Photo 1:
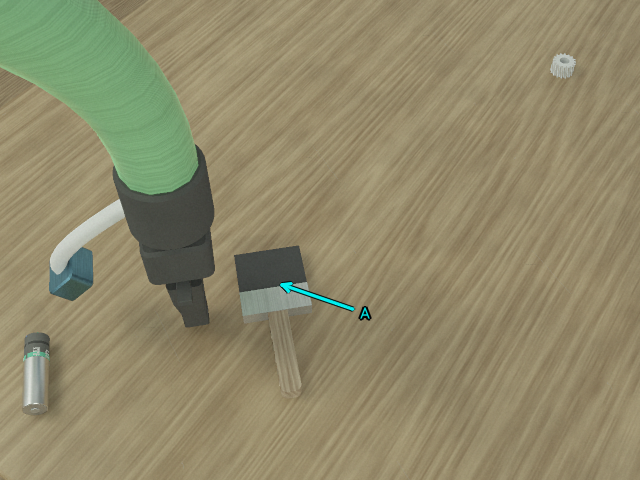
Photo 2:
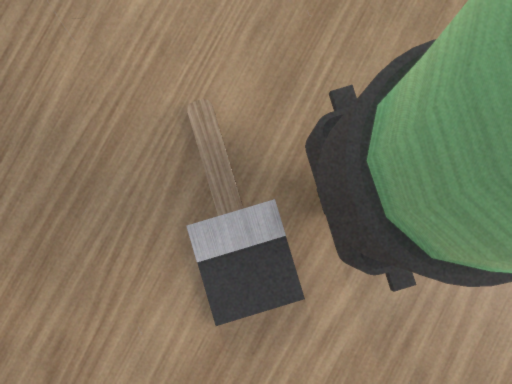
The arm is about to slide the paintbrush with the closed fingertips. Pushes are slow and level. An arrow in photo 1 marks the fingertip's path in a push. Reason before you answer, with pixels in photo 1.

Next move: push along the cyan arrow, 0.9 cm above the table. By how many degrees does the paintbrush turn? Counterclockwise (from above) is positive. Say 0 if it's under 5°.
Center of mass: (276, 304)
Path: (352, 309) to (282, 284)
Looking along the push, its line passes 2.1 cm right of the center of mass.
Pushing on the right turns it counterclockwise.
Answer: 15
